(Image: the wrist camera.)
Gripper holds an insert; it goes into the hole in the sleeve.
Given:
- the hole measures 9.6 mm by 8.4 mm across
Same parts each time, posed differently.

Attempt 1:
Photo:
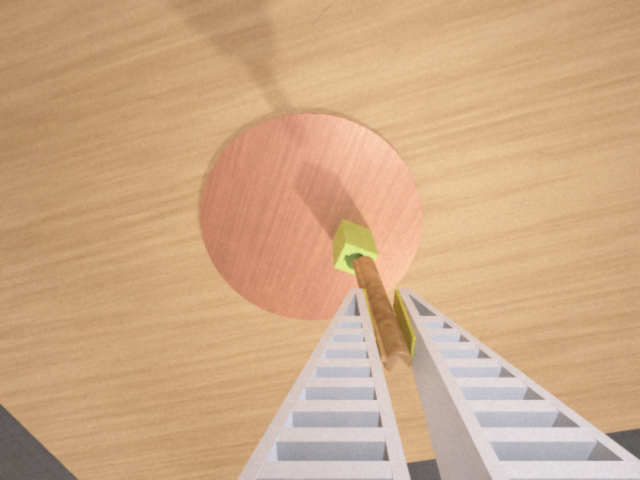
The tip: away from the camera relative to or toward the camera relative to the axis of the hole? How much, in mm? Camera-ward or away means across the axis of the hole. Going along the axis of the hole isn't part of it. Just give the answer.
toward, 4.7 mm

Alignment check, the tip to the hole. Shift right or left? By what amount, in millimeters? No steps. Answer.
left, 3.2 mm

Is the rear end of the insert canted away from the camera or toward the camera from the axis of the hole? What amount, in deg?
away, 3 deg

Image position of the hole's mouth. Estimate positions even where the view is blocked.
(356, 261)

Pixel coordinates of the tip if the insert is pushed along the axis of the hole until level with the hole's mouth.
(361, 250)

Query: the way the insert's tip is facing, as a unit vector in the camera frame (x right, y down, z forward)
[-0.06, -0.47, 0.88]

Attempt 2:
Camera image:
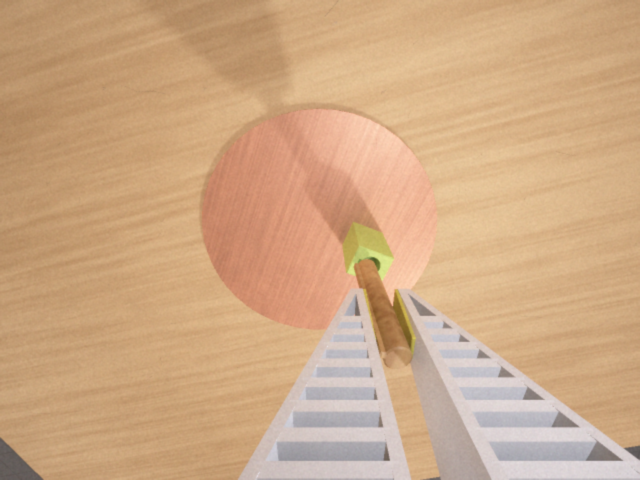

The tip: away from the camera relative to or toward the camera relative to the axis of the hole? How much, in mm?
toward, 1.7 mm

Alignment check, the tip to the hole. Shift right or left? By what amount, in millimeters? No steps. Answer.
right, 1.7 mm

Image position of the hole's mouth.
(370, 266)

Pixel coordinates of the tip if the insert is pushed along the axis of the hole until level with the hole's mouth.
(364, 263)

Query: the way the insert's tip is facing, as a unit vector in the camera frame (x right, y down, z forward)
[-0.05, -0.42, 0.91]

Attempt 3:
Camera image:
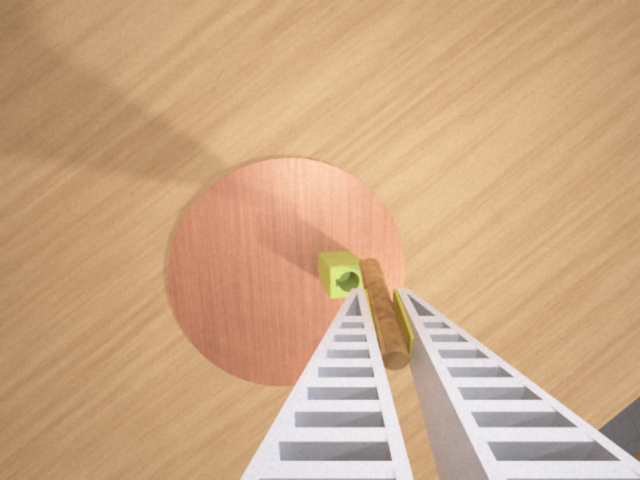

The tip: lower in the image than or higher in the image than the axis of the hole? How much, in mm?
higher, 6.5 mm

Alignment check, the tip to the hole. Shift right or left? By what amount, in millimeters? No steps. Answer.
left, 8.1 mm

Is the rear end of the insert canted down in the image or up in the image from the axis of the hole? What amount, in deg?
down, 15 deg

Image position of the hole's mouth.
(349, 281)

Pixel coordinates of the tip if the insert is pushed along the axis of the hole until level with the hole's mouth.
(369, 265)

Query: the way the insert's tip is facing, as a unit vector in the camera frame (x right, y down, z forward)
[0.00, -0.44, 0.90]

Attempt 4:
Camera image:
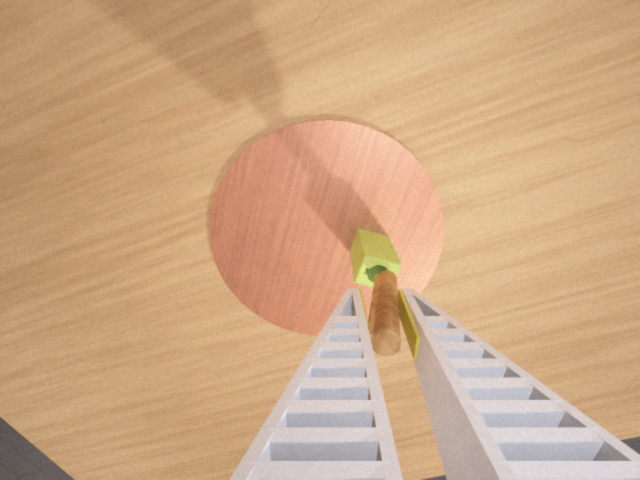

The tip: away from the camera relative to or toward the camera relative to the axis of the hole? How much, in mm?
away, 1.8 mm

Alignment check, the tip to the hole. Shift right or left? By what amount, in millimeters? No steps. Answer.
left, 3.0 mm

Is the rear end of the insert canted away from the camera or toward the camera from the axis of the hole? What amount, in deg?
toward, 15 deg

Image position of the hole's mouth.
(377, 274)

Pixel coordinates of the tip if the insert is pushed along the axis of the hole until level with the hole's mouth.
(386, 275)

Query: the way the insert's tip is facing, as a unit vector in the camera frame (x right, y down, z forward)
[0.19, -0.24, 0.95]

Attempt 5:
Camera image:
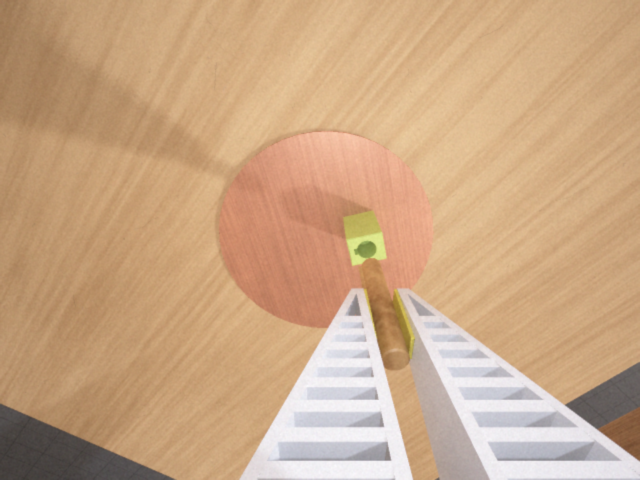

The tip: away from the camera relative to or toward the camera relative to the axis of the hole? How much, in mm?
0.0 mm

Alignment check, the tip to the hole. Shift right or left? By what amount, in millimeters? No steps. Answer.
0.0 mm

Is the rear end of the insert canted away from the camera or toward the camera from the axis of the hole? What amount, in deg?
0 deg

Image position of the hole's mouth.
(366, 249)

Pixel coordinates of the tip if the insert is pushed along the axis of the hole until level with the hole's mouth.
(366, 249)

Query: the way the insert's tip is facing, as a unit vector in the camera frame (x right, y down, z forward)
[0.00, -0.44, 0.90]

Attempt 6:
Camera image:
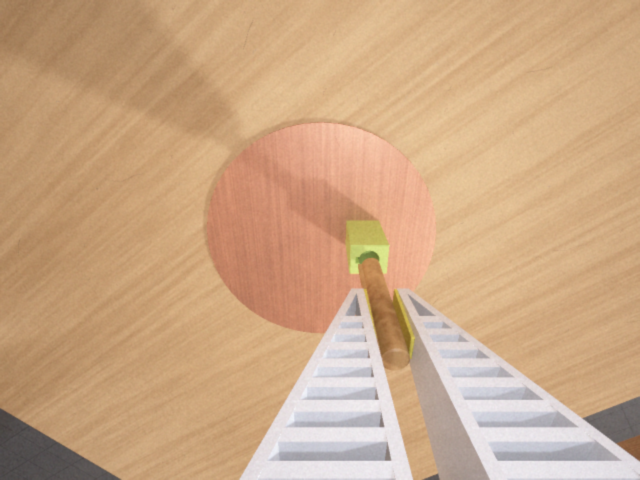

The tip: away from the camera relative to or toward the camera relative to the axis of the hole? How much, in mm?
0.0 mm

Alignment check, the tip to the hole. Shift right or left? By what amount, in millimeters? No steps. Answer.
0.0 mm

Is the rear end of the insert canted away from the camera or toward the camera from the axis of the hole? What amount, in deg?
0 deg

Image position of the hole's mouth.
(369, 260)

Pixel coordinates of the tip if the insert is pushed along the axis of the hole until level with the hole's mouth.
(369, 260)

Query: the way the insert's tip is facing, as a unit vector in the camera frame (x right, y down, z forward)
[0.00, -0.44, 0.90]

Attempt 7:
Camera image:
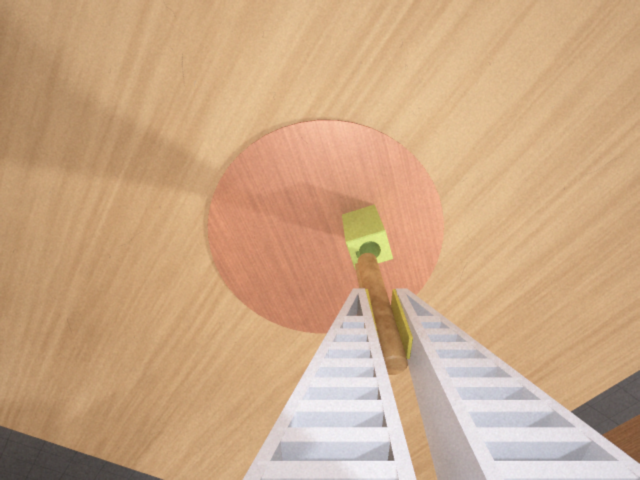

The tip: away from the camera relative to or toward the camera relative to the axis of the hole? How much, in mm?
away, 3.5 mm

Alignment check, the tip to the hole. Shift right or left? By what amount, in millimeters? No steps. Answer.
right, 1.9 mm

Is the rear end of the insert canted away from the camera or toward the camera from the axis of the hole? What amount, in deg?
away, 3 deg

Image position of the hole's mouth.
(369, 251)

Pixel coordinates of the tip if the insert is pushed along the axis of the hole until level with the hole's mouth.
(366, 259)

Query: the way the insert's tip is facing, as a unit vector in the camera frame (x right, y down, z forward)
[-0.03, -0.52, 0.85]

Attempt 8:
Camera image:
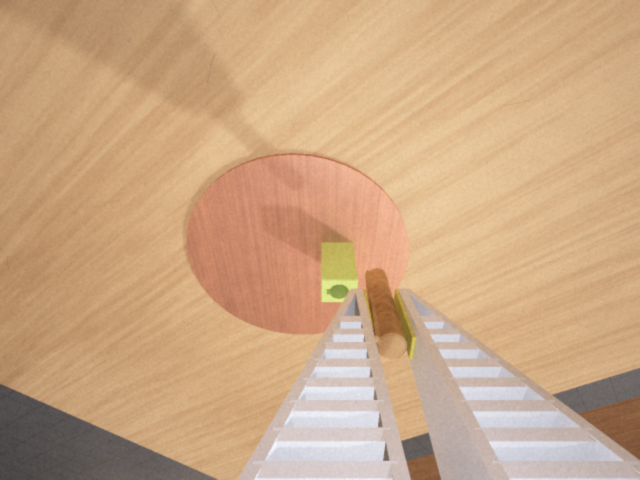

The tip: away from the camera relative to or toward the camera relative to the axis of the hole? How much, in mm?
toward, 10.0 mm

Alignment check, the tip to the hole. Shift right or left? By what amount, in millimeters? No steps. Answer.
left, 16.1 mm

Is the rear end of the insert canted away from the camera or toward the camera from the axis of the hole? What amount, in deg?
toward, 20 deg

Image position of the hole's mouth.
(339, 291)

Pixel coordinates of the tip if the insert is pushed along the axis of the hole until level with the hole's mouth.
(375, 269)

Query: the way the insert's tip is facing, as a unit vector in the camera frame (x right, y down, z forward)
[0.08, -0.28, 0.96]
